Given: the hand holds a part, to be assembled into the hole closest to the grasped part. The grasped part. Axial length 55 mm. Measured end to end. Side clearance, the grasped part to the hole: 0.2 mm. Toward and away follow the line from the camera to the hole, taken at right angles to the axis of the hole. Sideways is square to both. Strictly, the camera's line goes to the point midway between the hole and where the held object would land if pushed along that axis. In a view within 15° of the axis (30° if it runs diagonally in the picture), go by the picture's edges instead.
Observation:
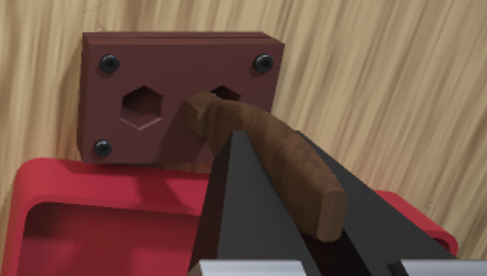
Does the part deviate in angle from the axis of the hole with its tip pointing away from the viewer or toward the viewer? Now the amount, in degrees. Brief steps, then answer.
If it were straight, the part would be seen about 34° from end-on
It's seen about 30° from end-on
Its tail end leans 34 - 30 = 4° toward the viewer, so its tip points away from the viewer
Answer: away, 4°

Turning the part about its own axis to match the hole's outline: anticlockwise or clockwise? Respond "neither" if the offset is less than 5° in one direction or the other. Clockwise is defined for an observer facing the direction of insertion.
neither

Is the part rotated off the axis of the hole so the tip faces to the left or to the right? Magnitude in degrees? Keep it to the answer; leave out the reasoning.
left, 4°

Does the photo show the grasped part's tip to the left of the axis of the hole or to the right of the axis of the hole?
left

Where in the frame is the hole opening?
(218,107)

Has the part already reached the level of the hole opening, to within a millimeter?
yes

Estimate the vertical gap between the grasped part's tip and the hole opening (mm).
0.7 mm

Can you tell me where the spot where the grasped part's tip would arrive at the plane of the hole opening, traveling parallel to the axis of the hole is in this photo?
(201,108)
